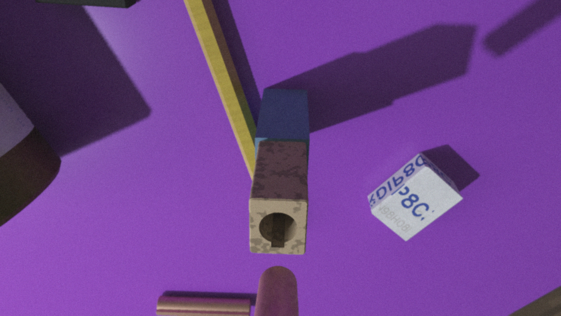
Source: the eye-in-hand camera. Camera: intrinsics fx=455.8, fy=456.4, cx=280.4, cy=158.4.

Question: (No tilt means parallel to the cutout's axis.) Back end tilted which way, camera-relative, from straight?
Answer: Toward the camera.

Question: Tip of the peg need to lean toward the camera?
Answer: Yes

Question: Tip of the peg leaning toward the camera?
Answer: No

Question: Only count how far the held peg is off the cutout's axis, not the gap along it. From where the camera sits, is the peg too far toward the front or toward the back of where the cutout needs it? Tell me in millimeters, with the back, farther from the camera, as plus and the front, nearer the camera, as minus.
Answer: +3.6 mm

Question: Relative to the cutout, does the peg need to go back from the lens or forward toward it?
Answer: Forward toward the lens, 3.6 mm.

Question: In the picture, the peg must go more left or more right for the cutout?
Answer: More left
